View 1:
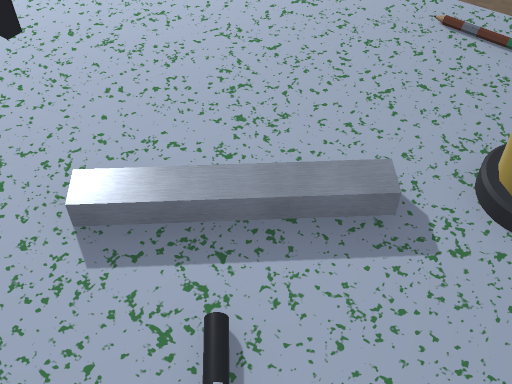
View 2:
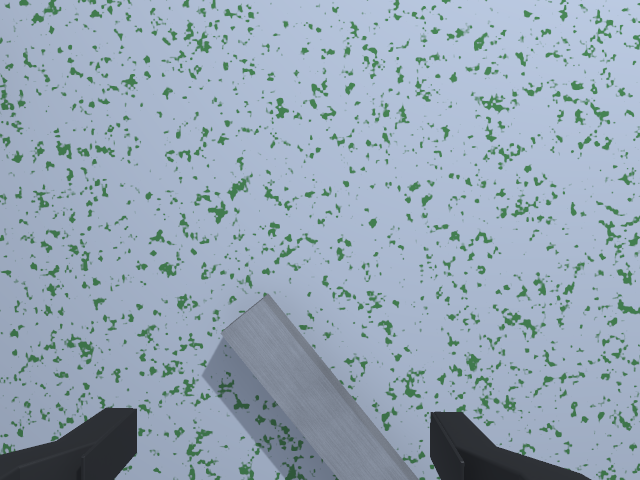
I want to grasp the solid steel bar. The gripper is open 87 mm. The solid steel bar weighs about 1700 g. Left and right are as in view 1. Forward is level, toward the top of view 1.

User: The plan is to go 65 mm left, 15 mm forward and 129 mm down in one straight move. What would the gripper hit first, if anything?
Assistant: Nothing
